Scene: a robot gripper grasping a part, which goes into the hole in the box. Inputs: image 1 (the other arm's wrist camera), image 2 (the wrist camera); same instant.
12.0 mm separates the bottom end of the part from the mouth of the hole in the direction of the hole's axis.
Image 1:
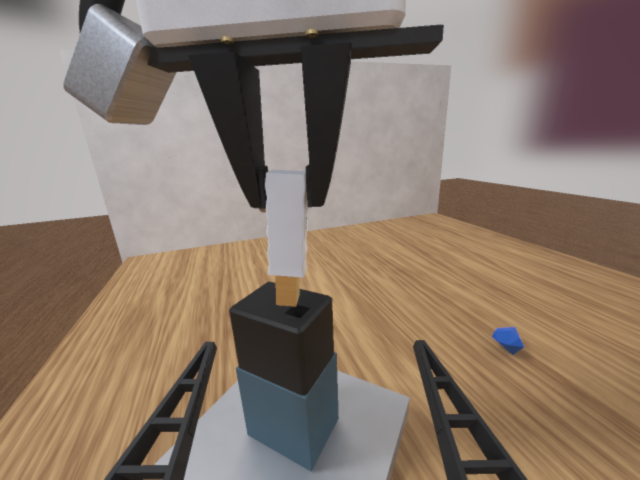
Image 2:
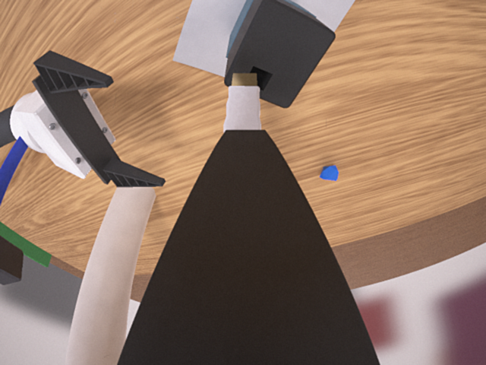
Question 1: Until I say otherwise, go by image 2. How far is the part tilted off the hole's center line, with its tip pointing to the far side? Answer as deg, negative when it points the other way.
-5
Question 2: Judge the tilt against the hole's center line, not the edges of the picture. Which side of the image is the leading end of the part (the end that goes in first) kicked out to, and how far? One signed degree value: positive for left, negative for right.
-2°
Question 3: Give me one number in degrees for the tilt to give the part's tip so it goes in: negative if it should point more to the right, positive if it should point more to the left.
+2°
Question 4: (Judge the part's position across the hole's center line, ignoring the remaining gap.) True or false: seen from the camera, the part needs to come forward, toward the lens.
False
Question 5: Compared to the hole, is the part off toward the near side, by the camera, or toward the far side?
Toward the near side, 4.0 mm.
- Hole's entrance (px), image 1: [297, 310]
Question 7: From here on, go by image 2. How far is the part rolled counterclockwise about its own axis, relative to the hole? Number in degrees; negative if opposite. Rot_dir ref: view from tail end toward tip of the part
+23
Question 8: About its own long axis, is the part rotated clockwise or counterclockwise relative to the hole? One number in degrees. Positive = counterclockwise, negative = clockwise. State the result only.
+23
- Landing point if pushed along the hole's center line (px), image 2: [244, 73]
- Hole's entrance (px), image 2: [258, 78]
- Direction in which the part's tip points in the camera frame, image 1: [-0.04, 0.93, 0.36]
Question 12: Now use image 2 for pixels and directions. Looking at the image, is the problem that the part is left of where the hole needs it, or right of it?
It's left of it.
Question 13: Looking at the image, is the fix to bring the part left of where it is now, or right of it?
The fix is to bring it right.
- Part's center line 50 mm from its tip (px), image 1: [287, 217]
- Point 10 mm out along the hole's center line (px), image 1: [296, 296]
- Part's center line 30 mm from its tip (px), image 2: [243, 120]
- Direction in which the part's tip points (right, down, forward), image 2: [0.03, -0.82, 0.57]
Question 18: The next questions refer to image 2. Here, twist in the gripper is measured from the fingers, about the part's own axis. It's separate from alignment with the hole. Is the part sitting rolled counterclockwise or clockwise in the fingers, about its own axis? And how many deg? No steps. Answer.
0°
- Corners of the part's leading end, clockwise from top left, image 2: [233, 73], [255, 73], [255, 91], [234, 91]
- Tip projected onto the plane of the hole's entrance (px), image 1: [289, 318]
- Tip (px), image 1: [288, 300]
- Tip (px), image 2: [244, 82]
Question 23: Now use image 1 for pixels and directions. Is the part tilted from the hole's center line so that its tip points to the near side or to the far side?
Far side
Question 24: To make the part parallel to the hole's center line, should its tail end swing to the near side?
No
